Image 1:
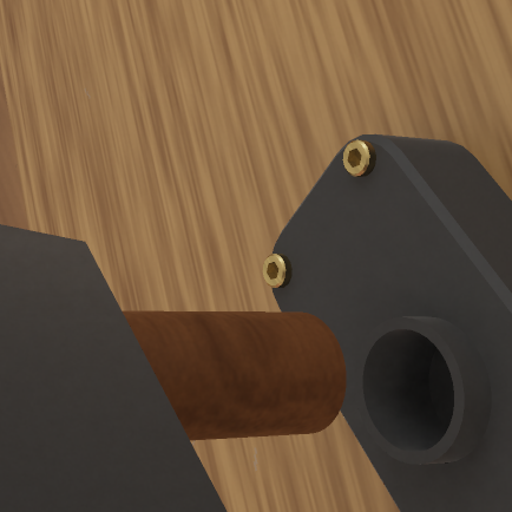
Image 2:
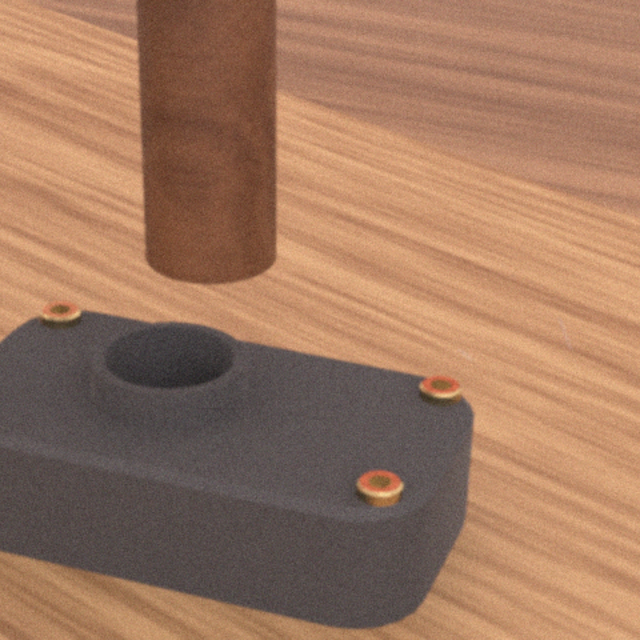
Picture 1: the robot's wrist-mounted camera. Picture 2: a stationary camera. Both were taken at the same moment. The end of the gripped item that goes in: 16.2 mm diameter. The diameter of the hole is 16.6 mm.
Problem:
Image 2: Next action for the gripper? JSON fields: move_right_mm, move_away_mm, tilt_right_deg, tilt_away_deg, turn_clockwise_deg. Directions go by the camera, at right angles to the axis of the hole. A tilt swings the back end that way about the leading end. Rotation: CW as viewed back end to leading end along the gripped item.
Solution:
{"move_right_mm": -5.2, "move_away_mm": 0.1, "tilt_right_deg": 1, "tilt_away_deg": 1, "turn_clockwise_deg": 0}
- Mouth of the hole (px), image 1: (406, 389)
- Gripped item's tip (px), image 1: (302, 372)
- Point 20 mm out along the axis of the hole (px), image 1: (295, 393)
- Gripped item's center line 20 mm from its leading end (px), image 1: (186, 375)
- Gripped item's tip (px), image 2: (211, 255)
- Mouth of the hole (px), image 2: (169, 356)
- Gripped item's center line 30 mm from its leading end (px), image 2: (207, 25)
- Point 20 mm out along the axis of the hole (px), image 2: (168, 213)
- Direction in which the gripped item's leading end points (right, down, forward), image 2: [-0.05, 0.88, 0.47]
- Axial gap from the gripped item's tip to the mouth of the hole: 14.5 mm
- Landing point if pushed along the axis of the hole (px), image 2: (210, 357)
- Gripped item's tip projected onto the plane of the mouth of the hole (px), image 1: (380, 370)
